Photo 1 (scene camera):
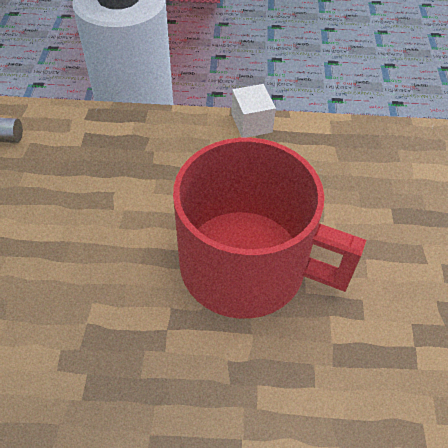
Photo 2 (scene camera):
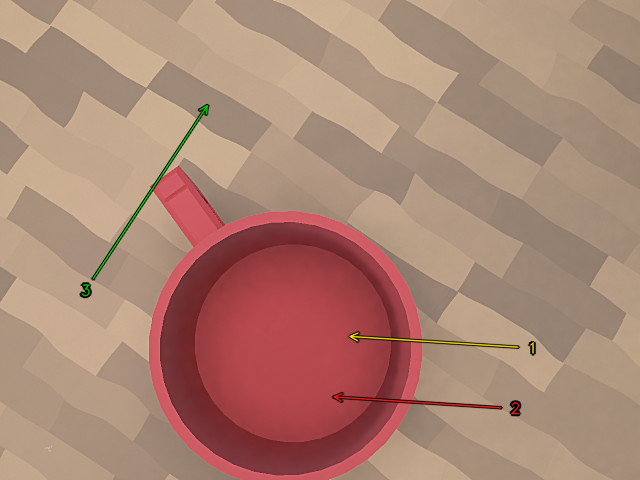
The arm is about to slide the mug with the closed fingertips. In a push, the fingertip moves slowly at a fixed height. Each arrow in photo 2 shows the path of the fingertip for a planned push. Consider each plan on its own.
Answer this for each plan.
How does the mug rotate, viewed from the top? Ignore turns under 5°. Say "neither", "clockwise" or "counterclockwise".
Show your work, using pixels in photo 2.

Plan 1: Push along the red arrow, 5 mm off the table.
Center of mass: [281, 330]
Path: [501, 407] to [334, 396]
Looking along the push, its line passes 25 mm left of the center of mass.
Pushing on the left turns it clockwise.
Answer: clockwise

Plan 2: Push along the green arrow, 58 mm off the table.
Center of mass: [281, 330]
Path: [93, 278] to [207, 105]
Looking along the push, its line passes 62 mm left of the center of mass.
Pushing on the left turns it clockwise.
Answer: clockwise
